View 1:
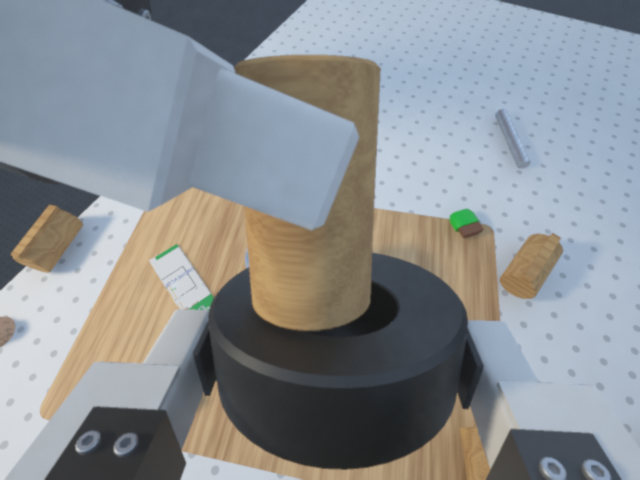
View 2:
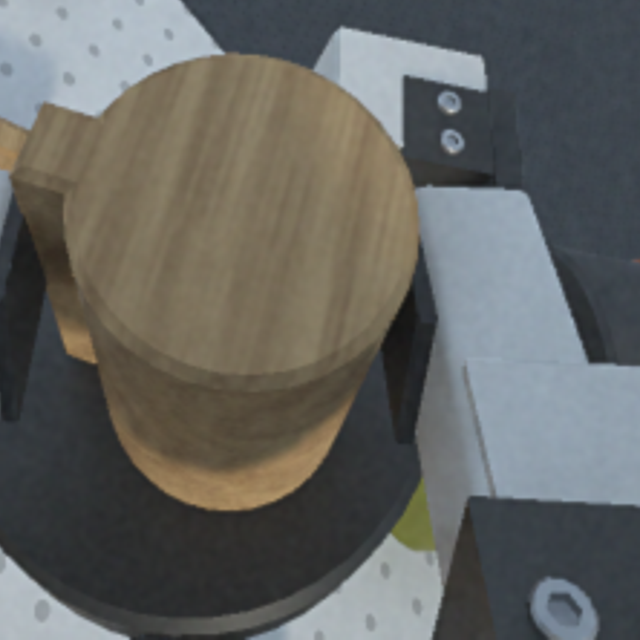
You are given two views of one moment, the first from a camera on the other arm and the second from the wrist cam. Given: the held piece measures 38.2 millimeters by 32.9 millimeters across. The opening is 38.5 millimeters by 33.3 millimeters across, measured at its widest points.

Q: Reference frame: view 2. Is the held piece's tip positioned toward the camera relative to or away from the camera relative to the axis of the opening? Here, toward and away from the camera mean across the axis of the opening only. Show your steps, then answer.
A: View 2: tip at [223, 377], opening at [221, 323]
View 1: tip at [311, 298], opening at [338, 301]
Let g be the gap along the axis, d the offset away from view 2's camera, and s the offset to the right in view 2
s ≈ 0.9 mm
In view 2 it looks -7.1 mm out along the axis: 0.3 g + 0.95 d - 0.01 s = -7.1
In view 1 it looks 0.4 mm out along the axis: 0.87 g + 0.01 d - 0.5 s = 0.4
Solving: g = 1.1 mm, d = -7.8 mm
=> toward

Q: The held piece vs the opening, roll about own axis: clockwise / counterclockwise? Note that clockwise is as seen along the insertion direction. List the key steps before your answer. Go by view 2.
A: Across its tip, its midline runs from [103, 335] to [351, 422]
Matched to the opening, that would run from [95, 370] to [354, 384]
So it's rolled about 16° clockwise
=> clockwise

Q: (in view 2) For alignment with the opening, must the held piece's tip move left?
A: yes
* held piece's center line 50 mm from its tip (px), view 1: [307, 110]
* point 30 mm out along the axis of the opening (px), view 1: [340, 198]
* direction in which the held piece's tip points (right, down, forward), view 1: [0.01, 0.94, 0.34]
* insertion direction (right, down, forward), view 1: [0.01, 0.94, 0.34]
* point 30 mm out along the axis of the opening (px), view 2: [226, 243]
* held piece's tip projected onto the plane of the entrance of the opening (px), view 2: [223, 379]
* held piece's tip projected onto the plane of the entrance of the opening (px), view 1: [311, 302]
